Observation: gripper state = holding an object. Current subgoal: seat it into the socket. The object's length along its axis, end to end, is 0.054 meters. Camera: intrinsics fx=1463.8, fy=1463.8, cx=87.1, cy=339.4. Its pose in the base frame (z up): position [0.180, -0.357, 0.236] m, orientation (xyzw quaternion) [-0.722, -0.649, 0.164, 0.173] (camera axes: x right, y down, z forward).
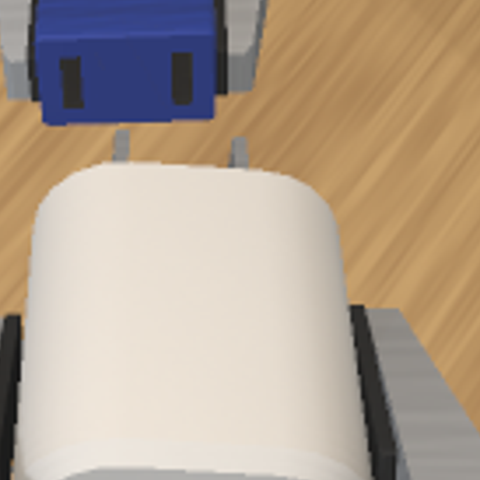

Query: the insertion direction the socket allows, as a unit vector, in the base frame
[-0.95, 0.12, -0.29]

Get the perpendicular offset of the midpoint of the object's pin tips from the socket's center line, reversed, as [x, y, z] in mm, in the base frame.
[-1.0, -5.7, 0.8]

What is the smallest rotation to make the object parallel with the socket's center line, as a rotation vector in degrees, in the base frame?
[0, 0, 0]

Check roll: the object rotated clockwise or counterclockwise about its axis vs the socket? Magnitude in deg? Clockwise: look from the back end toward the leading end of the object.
7 degrees clockwise

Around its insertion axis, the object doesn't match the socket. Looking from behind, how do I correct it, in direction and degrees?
Counter-clockwise by 7°

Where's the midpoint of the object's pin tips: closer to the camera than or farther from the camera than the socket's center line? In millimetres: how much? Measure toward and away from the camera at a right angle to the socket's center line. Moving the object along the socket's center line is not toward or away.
1 mm farther

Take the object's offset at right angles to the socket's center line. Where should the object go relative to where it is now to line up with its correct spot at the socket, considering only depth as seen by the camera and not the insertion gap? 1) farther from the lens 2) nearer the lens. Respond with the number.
2

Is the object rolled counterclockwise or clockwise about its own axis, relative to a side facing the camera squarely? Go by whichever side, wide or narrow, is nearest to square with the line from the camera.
Clockwise

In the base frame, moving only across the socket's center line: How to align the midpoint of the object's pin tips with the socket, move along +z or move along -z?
+z

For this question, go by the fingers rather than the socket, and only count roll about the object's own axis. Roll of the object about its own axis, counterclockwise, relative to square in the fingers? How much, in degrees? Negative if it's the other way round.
-7
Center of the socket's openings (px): (126, 81)
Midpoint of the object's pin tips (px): (177, 154)
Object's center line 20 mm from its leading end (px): (180, 279)
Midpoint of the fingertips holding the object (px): (183, 338)
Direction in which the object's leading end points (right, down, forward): [0.03, -0.71, 0.70]
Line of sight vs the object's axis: 38 degrees

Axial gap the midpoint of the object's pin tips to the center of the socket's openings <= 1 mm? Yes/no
No
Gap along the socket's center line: 12 mm
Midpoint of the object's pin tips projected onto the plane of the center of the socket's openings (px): (176, 87)
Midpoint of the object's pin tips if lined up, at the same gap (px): (125, 147)
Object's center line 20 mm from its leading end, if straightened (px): (180, 279)
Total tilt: 0 degrees
